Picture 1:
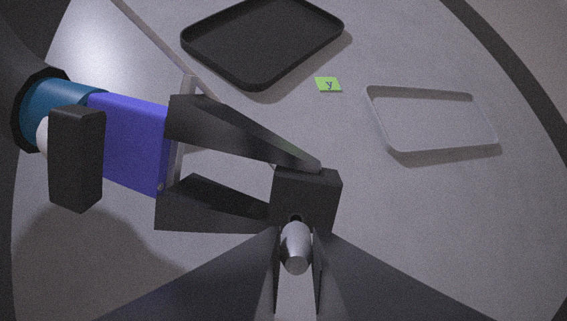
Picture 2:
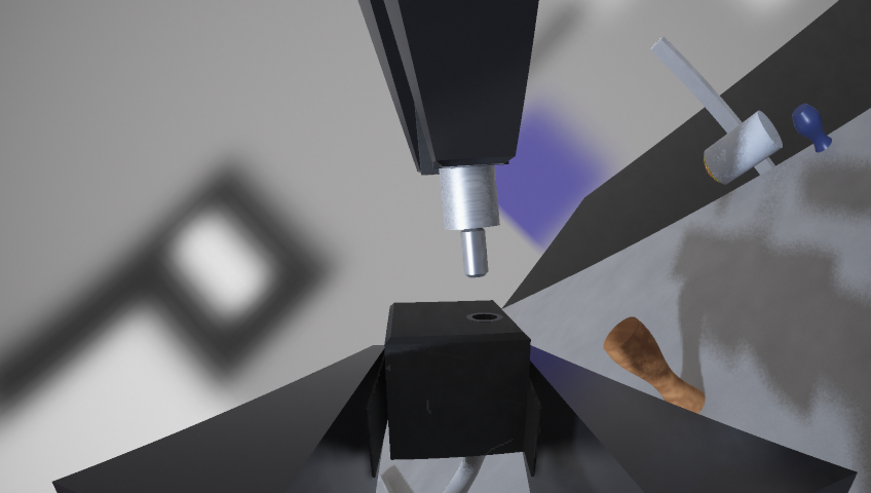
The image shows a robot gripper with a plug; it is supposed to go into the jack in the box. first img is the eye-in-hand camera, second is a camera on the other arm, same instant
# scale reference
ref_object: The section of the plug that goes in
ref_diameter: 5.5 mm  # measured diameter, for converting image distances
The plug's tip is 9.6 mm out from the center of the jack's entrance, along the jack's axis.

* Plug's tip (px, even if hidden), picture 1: [296, 225]
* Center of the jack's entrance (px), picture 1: [295, 219]
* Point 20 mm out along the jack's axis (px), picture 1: [294, 239]
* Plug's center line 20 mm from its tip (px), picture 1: [296, 243]
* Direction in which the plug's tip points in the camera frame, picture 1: [0.02, -0.16, 0.99]
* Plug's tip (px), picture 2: [476, 276]
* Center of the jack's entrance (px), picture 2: [484, 317]
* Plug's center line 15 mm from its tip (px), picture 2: [470, 209]
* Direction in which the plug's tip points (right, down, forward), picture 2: [0.09, 0.99, 0.09]
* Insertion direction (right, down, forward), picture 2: [0.01, 1.00, 0.09]
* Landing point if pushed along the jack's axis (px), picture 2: [476, 317]
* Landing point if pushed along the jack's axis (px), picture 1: [296, 216]
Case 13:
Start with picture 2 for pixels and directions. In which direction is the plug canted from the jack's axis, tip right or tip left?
Right
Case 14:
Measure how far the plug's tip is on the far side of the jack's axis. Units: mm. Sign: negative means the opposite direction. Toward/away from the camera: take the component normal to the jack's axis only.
0
